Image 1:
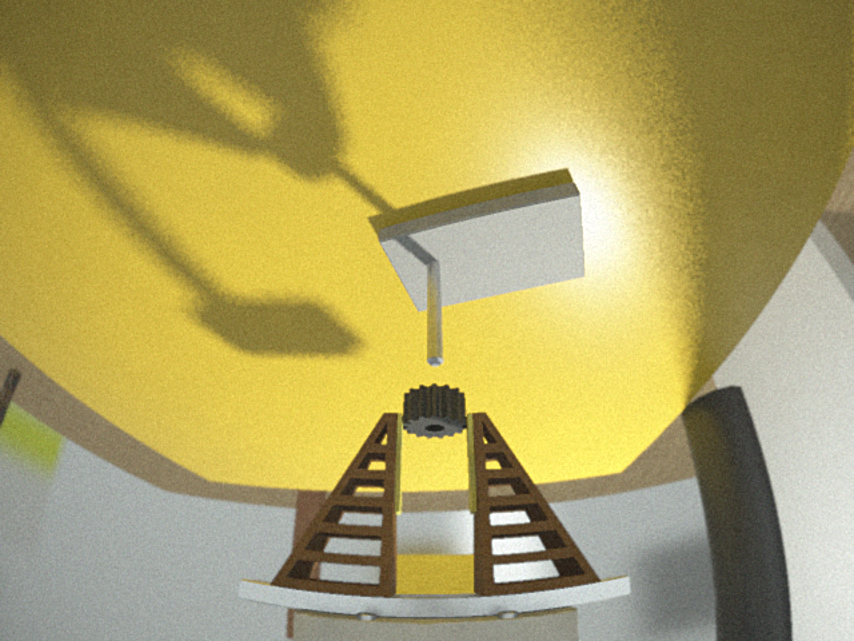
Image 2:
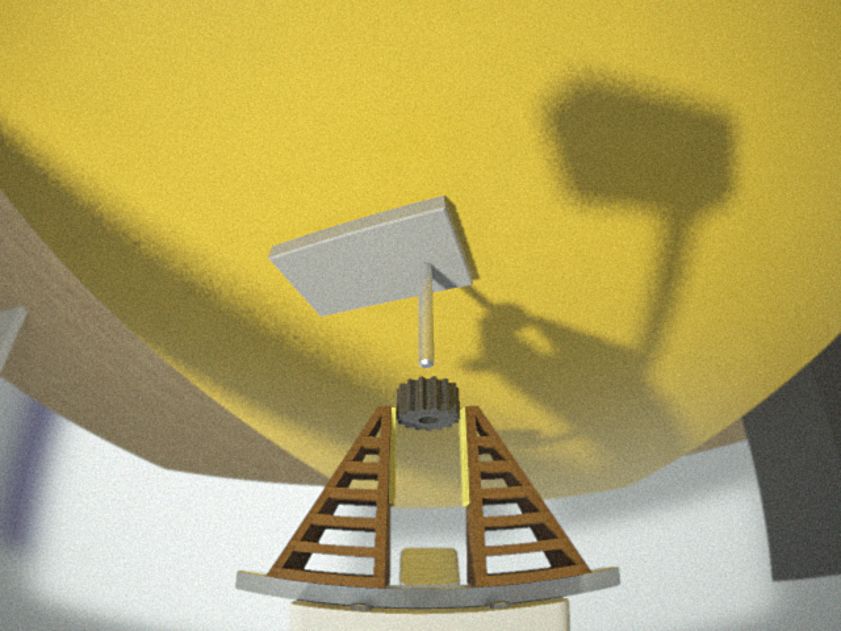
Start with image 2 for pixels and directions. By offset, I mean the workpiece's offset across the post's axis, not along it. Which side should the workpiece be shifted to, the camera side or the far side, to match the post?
The far side, 3.4 mm.
